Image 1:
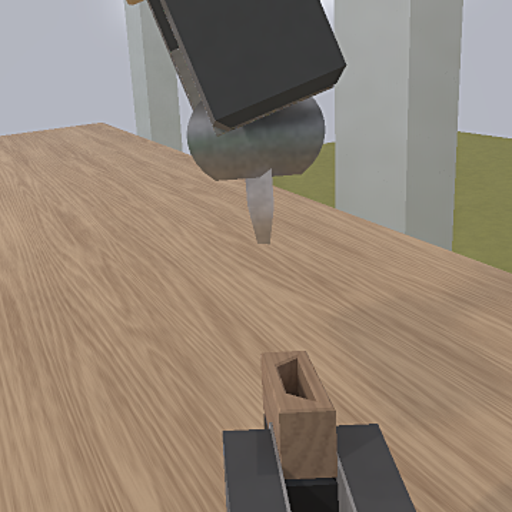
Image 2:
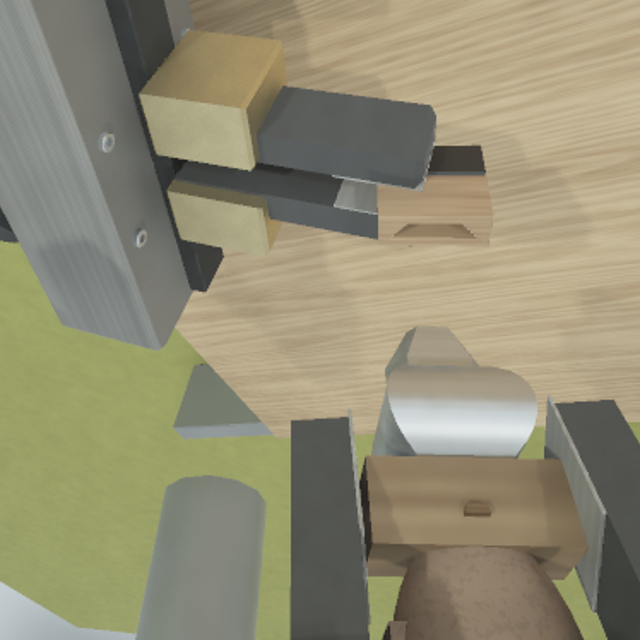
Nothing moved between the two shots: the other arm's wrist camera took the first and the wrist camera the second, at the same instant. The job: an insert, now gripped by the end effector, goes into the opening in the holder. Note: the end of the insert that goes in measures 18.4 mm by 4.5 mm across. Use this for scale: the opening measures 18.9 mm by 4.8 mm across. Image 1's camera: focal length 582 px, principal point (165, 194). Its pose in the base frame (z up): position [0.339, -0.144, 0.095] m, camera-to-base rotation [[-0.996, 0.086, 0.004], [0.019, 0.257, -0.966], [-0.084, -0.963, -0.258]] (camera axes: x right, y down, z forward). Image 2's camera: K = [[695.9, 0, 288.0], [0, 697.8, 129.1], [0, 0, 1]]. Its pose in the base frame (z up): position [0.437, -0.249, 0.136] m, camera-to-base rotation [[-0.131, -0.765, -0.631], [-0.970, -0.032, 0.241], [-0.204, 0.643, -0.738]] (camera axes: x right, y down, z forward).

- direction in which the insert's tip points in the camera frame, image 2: [0.00, -0.64, 0.77]

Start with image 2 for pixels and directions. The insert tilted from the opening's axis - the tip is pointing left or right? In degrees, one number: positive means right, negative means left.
-5

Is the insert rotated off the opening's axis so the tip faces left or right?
left
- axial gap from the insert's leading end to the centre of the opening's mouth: 28.1 mm
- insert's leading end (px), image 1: (263, 240)
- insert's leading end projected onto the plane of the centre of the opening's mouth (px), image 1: (270, 385)
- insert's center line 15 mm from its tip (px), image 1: (257, 159)
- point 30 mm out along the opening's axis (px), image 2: (445, 353)

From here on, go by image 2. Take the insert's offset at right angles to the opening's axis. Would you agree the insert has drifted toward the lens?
Yes

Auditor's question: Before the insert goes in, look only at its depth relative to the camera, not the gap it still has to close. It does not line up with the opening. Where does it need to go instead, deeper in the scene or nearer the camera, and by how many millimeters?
Deeper in the scene, 5.1 mm
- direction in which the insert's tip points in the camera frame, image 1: [0.08, 0.99, 0.06]
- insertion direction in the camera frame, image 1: [0.07, 0.99, 0.14]

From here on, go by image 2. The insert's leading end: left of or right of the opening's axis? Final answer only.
left

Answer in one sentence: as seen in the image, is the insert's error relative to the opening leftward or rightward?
Its error is leftward.

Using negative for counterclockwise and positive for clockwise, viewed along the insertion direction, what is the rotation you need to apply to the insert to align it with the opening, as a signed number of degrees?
-7°

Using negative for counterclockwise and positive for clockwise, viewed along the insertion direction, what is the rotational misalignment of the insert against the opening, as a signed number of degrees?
+7°
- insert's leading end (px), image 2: (430, 329)
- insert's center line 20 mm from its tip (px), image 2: (449, 433)
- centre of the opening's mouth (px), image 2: (434, 232)
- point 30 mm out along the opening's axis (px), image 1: (287, 226)

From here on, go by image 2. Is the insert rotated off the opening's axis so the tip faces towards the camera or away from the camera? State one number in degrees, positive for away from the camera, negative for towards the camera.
0
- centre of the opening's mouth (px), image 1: (293, 377)
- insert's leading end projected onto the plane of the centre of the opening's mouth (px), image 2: (422, 217)
